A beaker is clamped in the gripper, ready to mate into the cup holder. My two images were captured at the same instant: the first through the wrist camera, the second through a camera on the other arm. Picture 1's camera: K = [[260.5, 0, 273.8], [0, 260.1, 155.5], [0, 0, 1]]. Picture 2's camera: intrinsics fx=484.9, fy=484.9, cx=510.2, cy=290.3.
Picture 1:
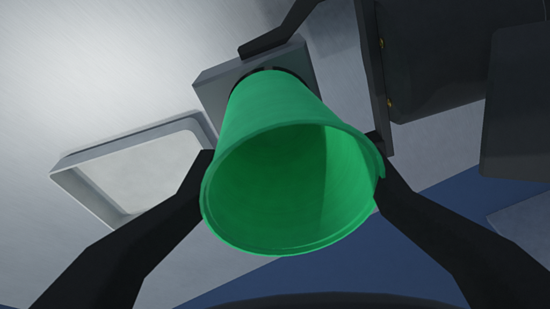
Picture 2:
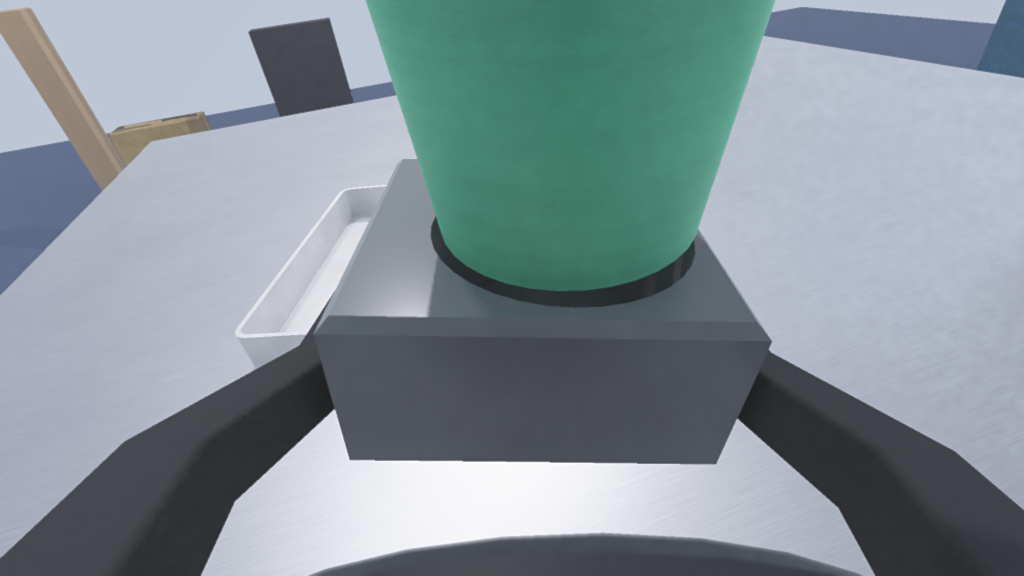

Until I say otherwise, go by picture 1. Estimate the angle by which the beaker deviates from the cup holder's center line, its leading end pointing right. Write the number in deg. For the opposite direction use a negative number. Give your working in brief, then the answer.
Leading end at [270, 112]
50 mm back along its center line: [286, 169]
If it were straight, that would be at [273, 163]
The difference has a component of 12.4 px right
At about 2.61 px/mm, that's 12.4 / 2.61 = 4.8 mm
Its tail end leans asin(4.8 / 50) = 6° that way, so its leading end points left
Answer: -6
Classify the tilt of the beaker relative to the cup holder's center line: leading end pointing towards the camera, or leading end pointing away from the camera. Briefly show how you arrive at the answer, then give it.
If it were straight, the beaker would be seen about 23° from end-on
It's seen about 27° from end-on
Its tail end leans 27 - 23 = 4° away from the camera, so its leading end points towards the camera
Answer: towards
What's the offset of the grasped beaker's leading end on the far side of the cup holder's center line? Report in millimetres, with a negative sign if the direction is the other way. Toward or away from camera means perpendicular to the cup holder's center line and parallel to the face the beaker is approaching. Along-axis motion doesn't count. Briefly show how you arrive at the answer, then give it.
Picture 1: leading end at [270, 112], cup holder at [270, 110]
Picture 2: leading end at [565, 209], cup holder at [560, 227]
Let g be the gap along the axis, d the offset away from picture 1's camera, and s the offset to the right in picture 1
s ≈ -0.6 mm
In picture 1 it looks 0.9 mm out along the axis: 0.38 g + 0.93 d = 0.9
In picture 2 it looks 3.3 mm out along the axis: 0.88 g + 0.07 d - 0.47 s = 3.3
Solving: g = 3.5 mm, d = -0.4 mm
Answer: -0.4
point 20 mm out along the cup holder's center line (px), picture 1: [272, 126]
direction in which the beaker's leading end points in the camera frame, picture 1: [-0.14, -0.58, 0.80]
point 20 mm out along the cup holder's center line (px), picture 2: [571, 117]
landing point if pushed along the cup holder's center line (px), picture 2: [564, 226]
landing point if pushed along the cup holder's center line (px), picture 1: [269, 109]
